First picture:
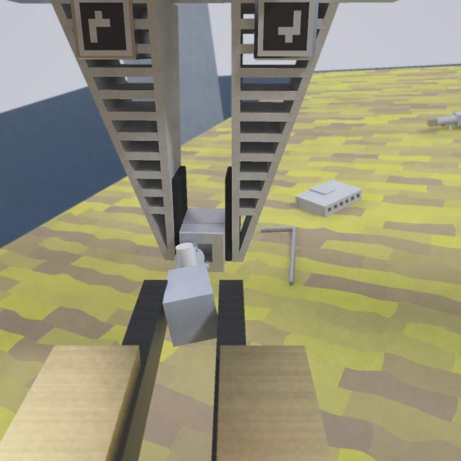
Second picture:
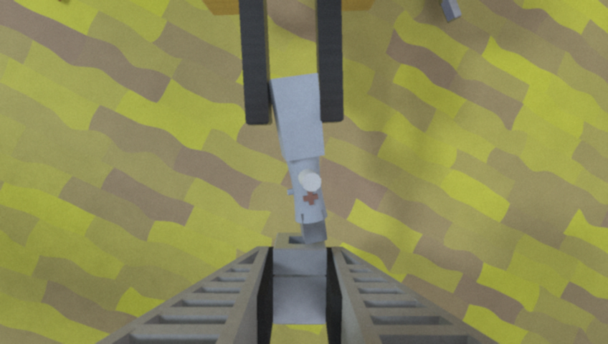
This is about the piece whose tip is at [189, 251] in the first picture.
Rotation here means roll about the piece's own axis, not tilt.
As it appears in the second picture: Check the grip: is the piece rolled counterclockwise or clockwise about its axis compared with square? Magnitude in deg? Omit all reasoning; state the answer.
10° counterclockwise
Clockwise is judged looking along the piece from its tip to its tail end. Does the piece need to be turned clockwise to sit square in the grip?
No
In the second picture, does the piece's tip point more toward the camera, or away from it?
Away
